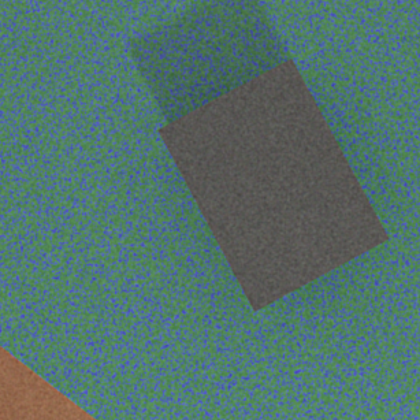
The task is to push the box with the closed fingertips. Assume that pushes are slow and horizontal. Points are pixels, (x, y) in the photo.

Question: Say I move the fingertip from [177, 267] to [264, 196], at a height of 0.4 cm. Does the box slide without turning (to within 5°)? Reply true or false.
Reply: true
